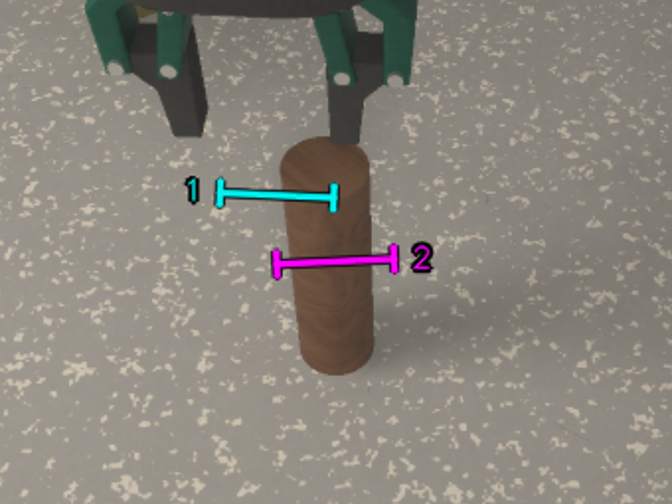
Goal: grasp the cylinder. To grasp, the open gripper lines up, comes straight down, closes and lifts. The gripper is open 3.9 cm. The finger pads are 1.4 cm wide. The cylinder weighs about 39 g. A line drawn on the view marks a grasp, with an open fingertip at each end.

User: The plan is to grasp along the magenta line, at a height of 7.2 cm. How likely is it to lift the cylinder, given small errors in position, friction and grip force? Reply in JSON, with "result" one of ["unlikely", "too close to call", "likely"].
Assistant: {"result": "unlikely"}
